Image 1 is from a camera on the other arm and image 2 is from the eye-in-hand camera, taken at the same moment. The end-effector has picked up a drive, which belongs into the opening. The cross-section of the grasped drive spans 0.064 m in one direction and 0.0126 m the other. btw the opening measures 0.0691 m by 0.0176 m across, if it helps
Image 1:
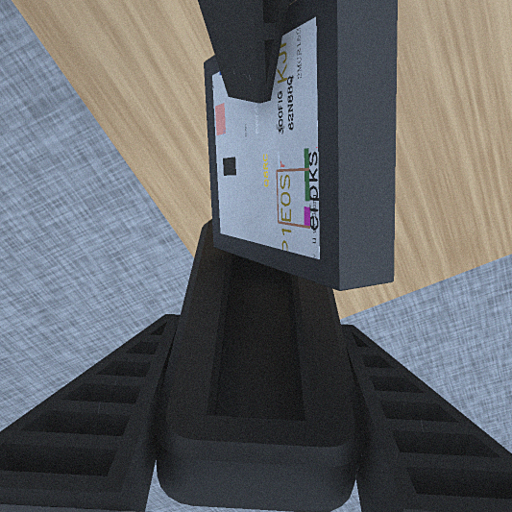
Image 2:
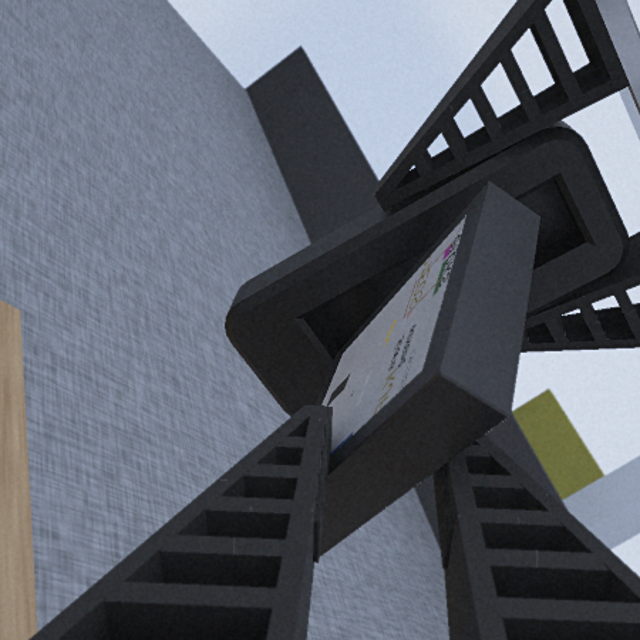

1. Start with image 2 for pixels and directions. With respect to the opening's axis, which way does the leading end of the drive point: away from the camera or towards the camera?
towards

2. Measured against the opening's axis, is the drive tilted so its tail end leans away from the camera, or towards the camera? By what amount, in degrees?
away, 13 degrees

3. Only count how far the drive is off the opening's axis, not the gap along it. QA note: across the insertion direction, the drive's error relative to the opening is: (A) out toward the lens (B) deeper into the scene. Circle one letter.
A

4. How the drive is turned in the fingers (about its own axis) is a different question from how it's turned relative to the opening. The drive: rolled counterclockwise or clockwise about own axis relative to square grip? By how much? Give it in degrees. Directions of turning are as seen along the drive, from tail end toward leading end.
clockwise, 28 degrees

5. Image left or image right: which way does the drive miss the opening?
Image left

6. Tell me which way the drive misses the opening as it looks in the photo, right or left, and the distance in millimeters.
Left, 3.9 millimeters

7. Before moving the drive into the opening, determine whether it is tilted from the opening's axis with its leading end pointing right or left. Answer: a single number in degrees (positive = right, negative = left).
+16

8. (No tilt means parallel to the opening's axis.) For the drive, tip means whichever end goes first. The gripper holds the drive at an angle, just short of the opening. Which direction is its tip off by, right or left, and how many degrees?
Right, 16 degrees

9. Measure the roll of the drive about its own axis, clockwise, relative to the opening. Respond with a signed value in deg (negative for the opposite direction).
-26

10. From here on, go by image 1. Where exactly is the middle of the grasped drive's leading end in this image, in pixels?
[283, 261]

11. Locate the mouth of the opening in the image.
[260, 306]

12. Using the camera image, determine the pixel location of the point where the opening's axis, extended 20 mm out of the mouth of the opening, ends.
[266, 236]

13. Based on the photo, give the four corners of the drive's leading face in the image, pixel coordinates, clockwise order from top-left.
[213, 247], [251, 243], [393, 282], [339, 291]

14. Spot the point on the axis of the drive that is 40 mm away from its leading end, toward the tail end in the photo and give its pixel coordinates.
[278, 91]

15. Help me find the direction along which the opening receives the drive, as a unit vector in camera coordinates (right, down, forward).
[-0.05, 0.86, 0.50]

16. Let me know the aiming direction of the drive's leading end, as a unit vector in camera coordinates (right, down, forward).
[0.04, 0.98, 0.18]

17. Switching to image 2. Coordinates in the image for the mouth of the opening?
[441, 283]

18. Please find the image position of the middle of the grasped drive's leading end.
[426, 293]

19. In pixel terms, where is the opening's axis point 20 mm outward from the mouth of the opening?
[448, 320]

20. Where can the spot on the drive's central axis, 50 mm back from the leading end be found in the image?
[369, 471]

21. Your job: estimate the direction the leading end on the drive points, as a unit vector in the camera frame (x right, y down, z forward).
[0.24, -0.66, 0.72]

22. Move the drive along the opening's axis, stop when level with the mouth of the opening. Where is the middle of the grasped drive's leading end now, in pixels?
[423, 272]

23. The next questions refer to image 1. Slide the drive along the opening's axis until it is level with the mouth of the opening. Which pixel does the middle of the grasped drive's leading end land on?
[279, 301]
